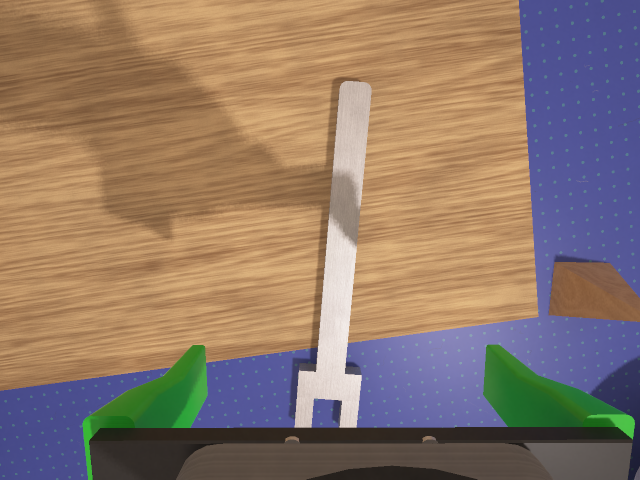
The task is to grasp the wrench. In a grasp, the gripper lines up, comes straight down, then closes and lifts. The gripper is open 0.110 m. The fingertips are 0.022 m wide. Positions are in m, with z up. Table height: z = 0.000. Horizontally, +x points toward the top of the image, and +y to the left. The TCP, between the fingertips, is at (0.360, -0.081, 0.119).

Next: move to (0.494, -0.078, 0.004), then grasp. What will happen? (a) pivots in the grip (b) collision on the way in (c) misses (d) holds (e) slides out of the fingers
a

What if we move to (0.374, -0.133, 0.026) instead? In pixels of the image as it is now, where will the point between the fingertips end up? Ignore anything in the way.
(418, 278)

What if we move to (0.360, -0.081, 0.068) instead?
(339, 323)
